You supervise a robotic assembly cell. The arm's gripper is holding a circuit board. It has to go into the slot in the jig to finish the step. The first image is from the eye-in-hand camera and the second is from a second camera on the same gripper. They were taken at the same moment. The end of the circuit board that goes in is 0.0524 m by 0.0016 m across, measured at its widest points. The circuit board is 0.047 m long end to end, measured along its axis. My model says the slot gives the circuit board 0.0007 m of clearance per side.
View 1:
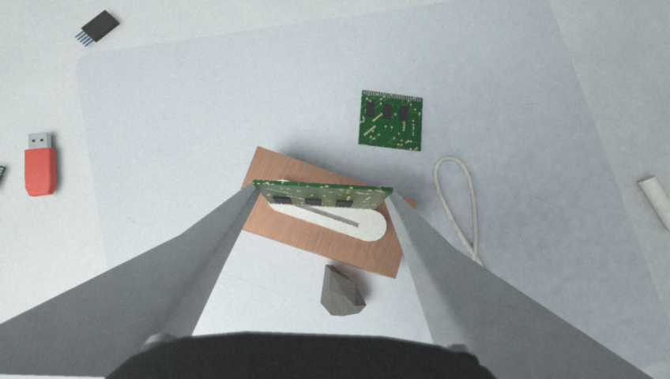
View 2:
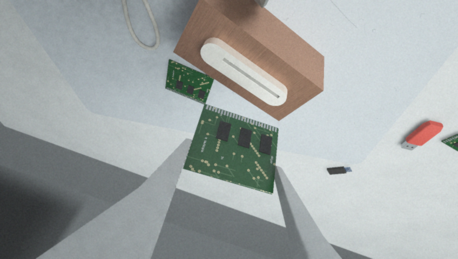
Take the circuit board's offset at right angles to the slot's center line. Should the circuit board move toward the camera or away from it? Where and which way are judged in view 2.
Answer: away
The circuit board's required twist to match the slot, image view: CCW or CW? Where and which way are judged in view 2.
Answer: CW
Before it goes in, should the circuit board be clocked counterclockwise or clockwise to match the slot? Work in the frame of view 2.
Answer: clockwise
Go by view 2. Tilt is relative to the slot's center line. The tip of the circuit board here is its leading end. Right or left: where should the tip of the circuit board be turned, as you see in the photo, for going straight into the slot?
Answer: right
